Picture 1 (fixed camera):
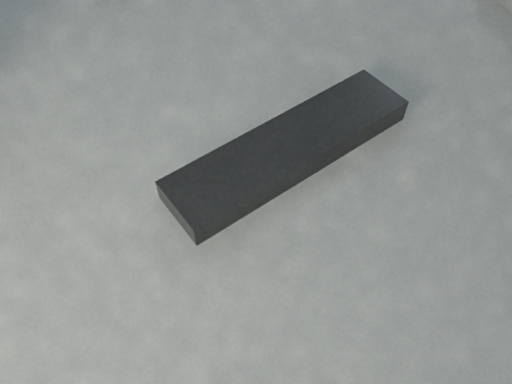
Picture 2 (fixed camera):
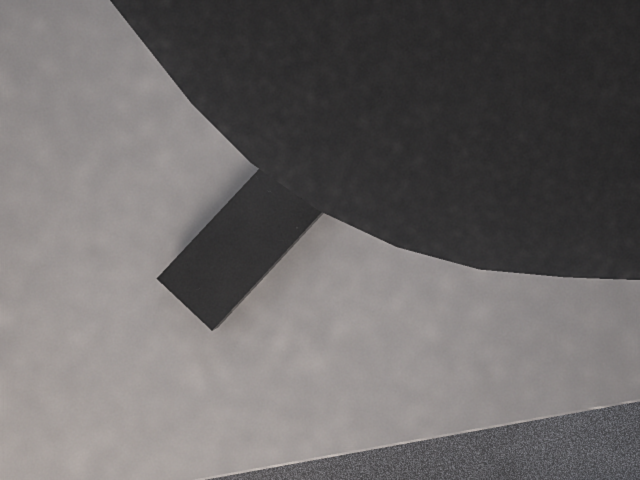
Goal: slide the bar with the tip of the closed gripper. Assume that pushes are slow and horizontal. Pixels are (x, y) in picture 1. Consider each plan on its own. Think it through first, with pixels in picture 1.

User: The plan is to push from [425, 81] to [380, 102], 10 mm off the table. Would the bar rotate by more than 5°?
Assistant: Center of mass: [289, 147]
The line of the push goes through the center of mass.
That leaves almost no lever to turn it.
Answer: No

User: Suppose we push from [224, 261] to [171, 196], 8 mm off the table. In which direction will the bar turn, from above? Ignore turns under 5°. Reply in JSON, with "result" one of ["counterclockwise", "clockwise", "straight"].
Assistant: Center of mass: [289, 147]
Looking along the push, its line passes 80 mm left of the center of mass.
Pushing on the left turns it clockwise.
Answer: {"result": "clockwise"}

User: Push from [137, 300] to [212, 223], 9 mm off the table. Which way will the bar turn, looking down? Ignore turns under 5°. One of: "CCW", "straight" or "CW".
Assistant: Center of mass: [289, 147]
Looking along the push, its line passes 1 mm left of the center of mass.
That leaves almost no lever to turn it.
Answer: straight

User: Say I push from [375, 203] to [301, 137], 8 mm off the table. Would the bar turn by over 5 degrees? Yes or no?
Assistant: Center of mass: [289, 147]
Looking along the push, its line passes 12 mm right of the center of mass.
Pushing on the right turns it counterclockwise.
Answer: Yes

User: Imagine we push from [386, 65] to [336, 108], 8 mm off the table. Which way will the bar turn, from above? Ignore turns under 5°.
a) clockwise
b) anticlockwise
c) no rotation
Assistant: Center of mass: [289, 147]
Looking along the push, its line passes 1 mm left of the center of mass.
That leaves almost no lever to turn it.
Answer: c

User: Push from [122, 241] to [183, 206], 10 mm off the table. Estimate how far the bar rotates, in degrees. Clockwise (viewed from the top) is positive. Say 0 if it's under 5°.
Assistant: Center of mass: [289, 147]
The line of the push goes through the center of mass.
That leaves almost no lever to turn it.
Answer: 0
